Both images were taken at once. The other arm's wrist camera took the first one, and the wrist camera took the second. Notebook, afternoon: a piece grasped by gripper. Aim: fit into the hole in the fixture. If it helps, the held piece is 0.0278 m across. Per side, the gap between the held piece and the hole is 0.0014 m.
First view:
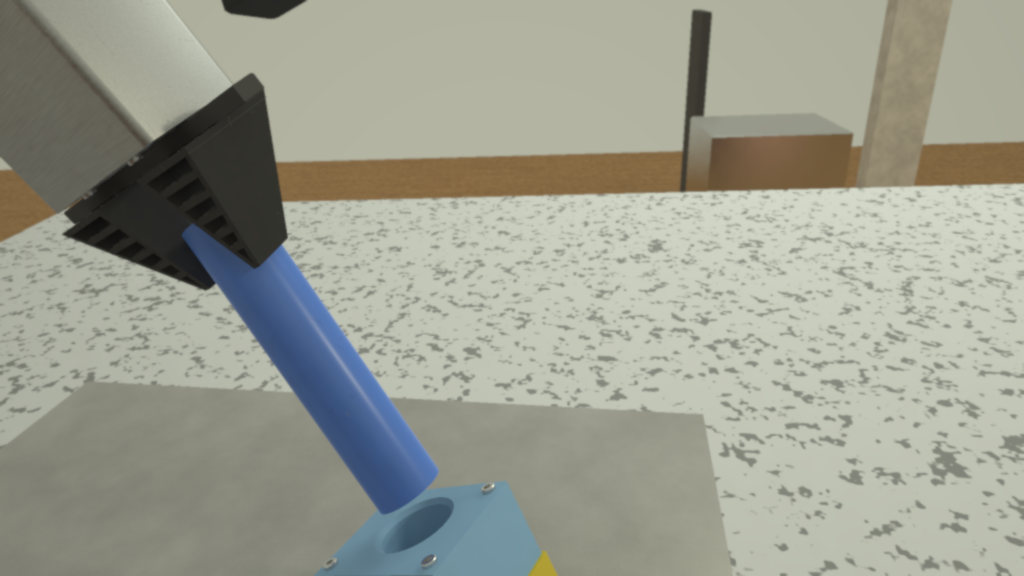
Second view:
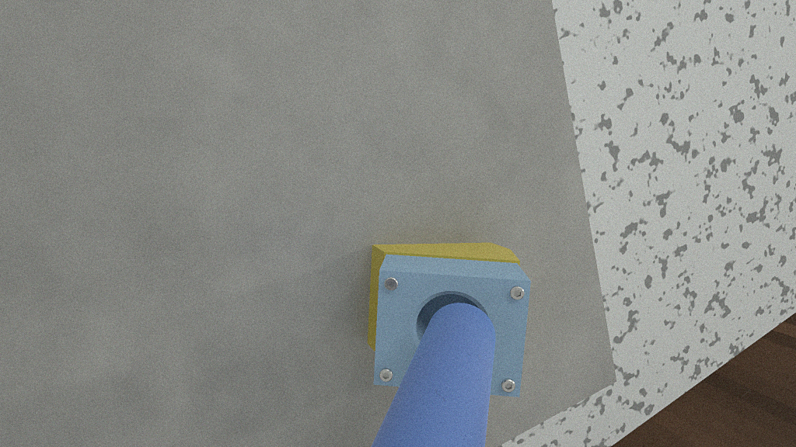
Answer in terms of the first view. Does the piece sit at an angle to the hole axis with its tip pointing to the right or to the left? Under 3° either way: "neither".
right

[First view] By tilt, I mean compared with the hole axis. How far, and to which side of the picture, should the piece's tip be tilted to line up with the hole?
7° to the left

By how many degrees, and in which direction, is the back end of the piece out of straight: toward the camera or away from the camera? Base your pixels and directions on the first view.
6°, away from the camera

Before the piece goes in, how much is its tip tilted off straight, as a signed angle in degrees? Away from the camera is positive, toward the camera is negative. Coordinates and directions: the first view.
-6°
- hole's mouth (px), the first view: (414, 524)
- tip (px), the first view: (409, 490)
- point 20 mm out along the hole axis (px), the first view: (392, 481)
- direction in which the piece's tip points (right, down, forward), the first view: [0.55, 0.83, 0.11]
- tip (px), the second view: (461, 335)
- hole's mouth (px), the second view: (450, 329)
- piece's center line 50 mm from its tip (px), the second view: (444, 394)
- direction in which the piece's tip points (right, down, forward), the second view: [0.24, -0.17, 0.96]
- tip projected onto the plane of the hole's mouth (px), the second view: (459, 324)
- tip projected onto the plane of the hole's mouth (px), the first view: (424, 519)

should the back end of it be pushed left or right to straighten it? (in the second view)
right
